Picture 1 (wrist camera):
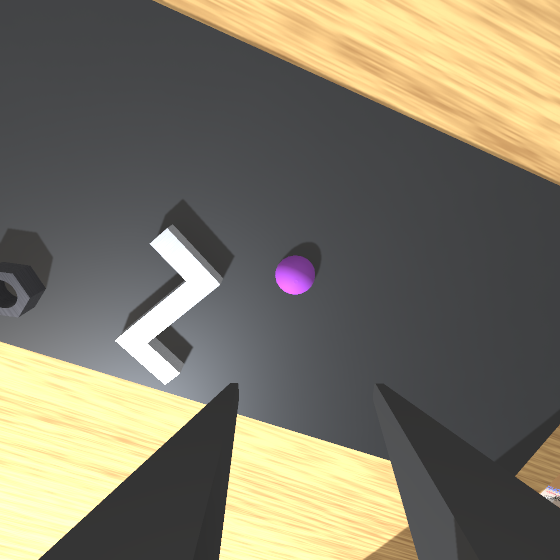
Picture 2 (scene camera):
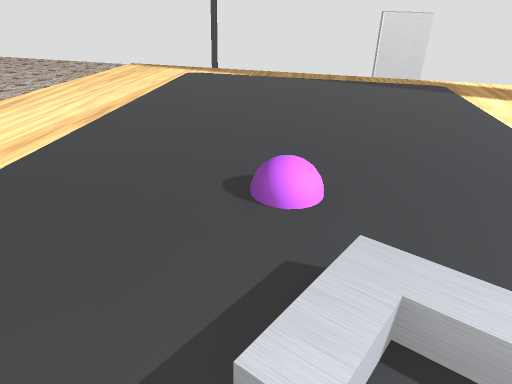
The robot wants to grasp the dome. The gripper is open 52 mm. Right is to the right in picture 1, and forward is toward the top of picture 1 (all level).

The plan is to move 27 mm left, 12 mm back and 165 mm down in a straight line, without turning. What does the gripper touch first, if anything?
The dome
